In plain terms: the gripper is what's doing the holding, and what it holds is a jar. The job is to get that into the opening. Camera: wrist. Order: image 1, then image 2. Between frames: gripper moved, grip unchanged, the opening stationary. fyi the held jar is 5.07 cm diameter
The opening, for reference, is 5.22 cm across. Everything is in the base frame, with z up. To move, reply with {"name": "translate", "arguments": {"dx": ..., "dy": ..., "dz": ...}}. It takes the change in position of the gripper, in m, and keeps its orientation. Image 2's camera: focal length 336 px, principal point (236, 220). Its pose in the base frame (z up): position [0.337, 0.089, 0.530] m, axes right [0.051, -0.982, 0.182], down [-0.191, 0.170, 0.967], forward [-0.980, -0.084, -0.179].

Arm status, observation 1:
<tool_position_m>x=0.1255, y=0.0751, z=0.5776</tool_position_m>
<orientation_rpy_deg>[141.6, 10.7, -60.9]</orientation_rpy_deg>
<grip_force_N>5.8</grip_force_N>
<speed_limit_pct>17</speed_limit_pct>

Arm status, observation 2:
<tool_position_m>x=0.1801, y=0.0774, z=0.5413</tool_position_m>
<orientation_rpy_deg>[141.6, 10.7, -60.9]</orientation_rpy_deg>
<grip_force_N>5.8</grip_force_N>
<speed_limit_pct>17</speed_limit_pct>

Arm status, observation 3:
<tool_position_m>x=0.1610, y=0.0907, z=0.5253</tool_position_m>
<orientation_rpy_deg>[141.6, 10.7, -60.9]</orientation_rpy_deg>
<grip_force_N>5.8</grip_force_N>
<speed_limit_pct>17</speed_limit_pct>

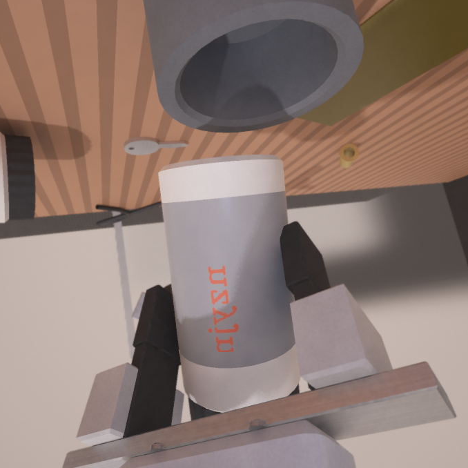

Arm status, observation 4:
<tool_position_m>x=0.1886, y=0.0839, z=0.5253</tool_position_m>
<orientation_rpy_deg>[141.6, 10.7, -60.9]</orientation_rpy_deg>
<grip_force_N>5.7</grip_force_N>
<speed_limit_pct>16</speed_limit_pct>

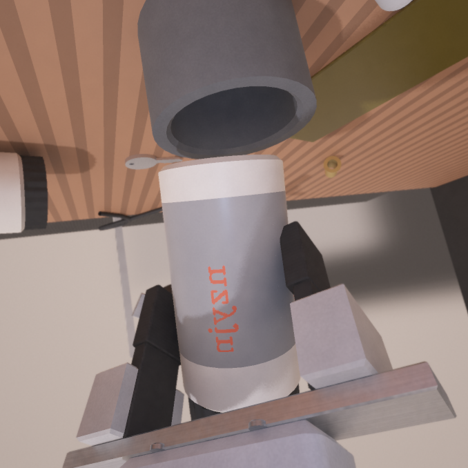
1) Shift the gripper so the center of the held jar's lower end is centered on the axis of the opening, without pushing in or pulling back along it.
{"name": "translate", "arguments": {"dx": 0.0032, "dy": -0.0085, "dz": 0.0000}}
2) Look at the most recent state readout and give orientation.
[141.6, 10.7, -60.9]
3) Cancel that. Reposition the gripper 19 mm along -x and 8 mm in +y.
{"name": "translate", "arguments": {"dx": -0.0190, "dy": 0.0080, "dz": 0.0000}}
